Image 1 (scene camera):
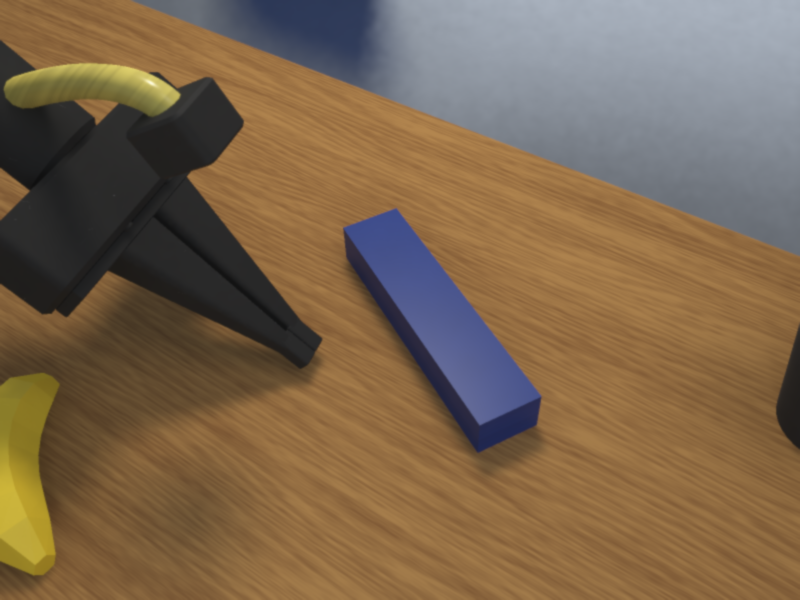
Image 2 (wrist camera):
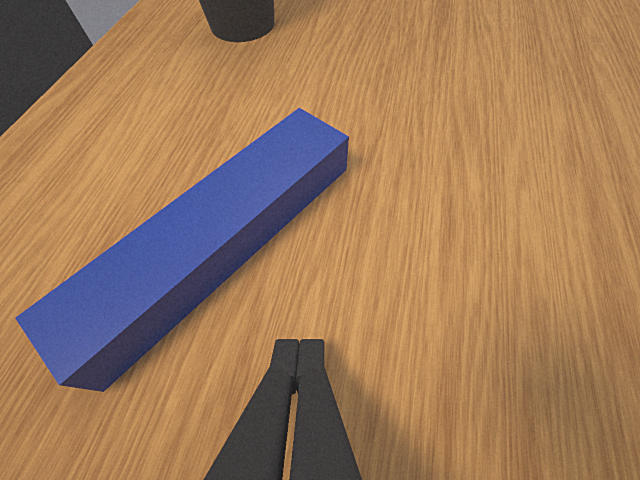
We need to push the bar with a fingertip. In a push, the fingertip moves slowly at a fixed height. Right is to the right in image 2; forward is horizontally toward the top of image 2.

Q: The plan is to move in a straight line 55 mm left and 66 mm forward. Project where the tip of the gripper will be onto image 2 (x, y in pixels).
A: [190, 206]

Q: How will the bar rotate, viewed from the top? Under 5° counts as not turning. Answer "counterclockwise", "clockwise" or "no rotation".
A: clockwise

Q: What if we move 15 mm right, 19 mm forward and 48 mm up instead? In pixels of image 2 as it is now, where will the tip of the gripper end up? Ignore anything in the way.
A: [342, 240]

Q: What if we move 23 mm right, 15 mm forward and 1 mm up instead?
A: [358, 307]
